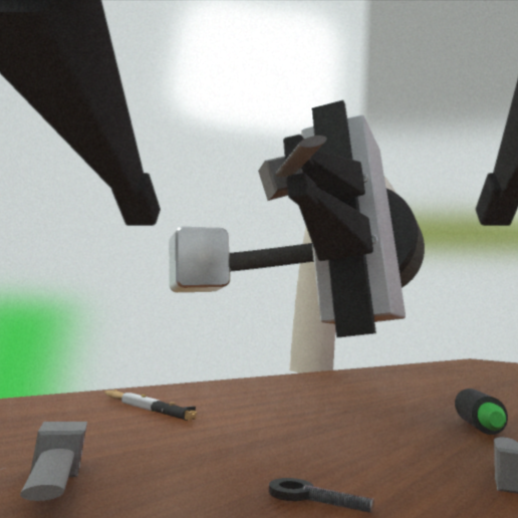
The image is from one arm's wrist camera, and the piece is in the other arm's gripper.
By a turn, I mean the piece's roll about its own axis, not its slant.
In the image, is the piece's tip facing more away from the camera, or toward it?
toward
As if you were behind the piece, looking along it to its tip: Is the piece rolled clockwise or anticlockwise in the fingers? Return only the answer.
clockwise
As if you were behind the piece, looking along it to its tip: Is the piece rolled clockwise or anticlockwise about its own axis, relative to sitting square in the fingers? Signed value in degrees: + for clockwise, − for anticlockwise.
14.9
